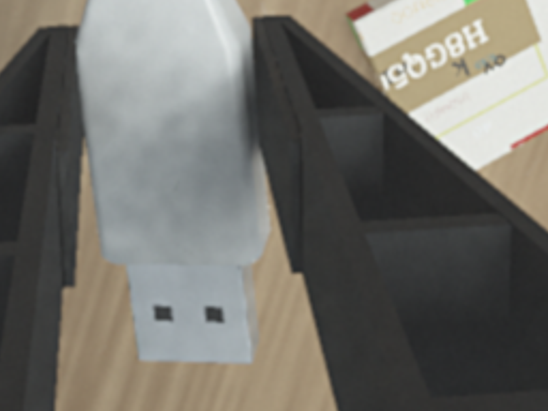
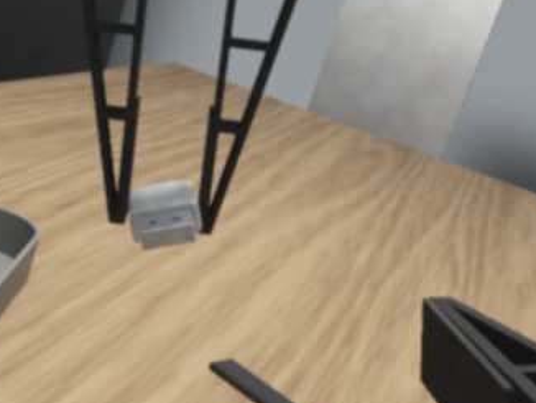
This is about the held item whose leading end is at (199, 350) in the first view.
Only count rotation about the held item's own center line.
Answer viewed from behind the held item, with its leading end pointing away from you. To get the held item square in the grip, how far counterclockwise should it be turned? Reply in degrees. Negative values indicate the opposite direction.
16
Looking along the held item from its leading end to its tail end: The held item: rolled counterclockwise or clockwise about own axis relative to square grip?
Counterclockwise
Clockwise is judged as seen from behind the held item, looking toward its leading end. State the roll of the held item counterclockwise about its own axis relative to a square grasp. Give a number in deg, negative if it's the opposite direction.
-16
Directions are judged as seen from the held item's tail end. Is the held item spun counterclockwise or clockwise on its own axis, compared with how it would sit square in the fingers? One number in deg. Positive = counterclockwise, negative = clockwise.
-16
